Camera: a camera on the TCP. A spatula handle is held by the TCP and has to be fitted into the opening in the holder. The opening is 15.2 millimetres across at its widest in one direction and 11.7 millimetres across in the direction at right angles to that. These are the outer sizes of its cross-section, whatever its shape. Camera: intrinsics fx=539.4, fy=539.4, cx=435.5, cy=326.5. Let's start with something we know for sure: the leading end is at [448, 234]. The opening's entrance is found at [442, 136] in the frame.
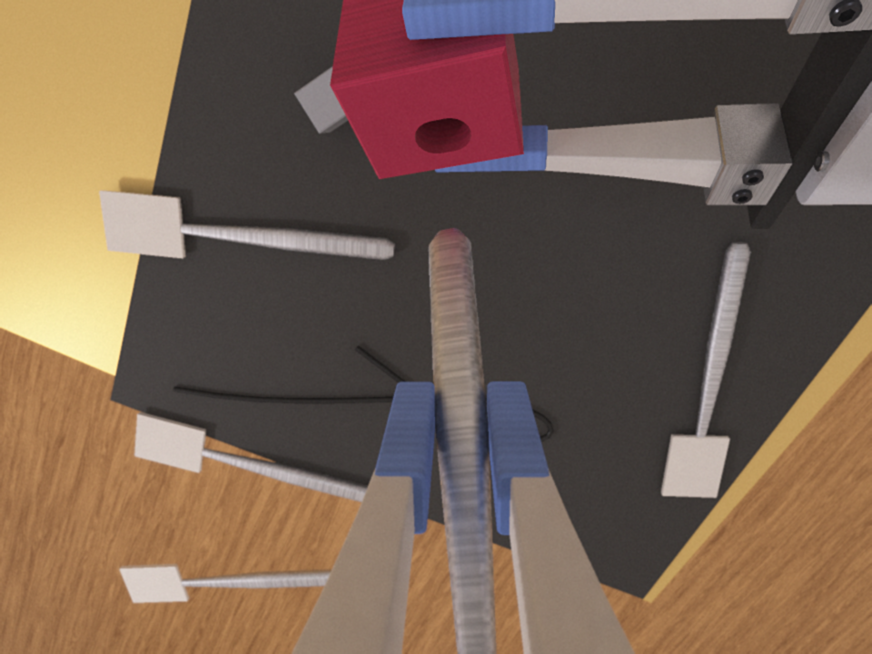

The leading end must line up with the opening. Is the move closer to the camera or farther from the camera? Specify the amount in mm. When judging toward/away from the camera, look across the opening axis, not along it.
7.4 mm closer
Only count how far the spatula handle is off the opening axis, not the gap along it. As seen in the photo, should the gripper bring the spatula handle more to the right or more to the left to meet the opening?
It should bring it more to the left.
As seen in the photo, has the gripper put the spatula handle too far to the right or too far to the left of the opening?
It has put it too far to the right.
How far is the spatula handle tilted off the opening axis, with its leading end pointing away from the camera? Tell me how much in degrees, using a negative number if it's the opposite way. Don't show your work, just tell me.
7
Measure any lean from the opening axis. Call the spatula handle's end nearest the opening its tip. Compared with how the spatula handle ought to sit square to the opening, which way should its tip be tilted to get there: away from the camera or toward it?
Toward it
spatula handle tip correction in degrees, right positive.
3
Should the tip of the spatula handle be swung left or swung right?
It should be swung right.
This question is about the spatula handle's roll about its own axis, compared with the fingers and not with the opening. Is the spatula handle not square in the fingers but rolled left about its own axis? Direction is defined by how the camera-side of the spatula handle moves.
yes
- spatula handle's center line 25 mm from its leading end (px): [454, 314]
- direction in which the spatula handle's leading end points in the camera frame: [-0.04, -0.84, 0.55]
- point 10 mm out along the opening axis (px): [442, 165]
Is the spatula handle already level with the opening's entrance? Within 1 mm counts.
no
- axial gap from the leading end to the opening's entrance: 26.7 mm
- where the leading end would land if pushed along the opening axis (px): [450, 156]
